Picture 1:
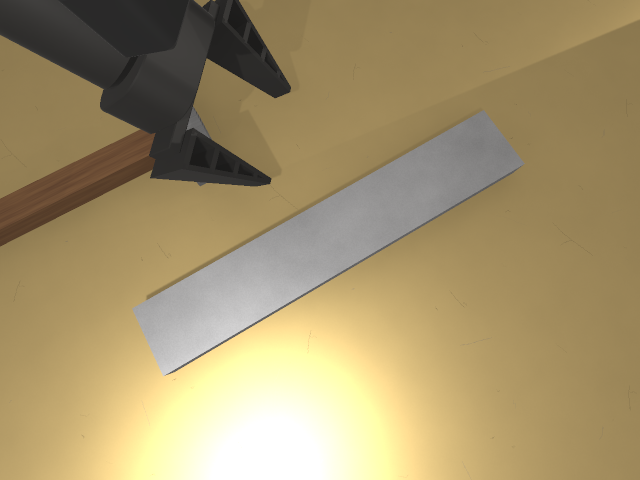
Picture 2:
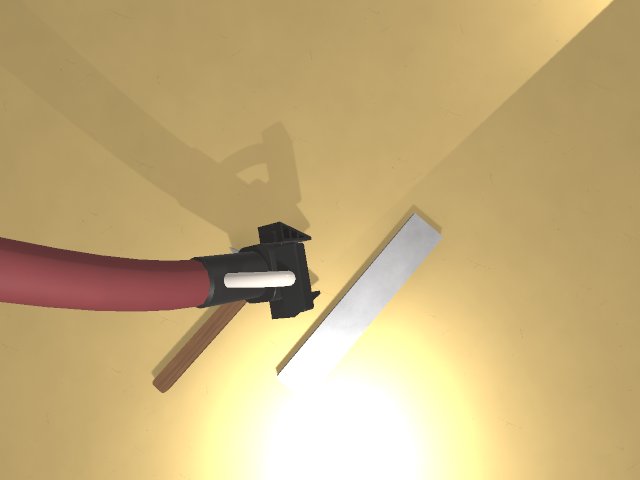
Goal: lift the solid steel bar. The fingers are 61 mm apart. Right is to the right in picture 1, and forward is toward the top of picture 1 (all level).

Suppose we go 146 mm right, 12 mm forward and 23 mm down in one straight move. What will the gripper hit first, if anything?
The solid steel bar
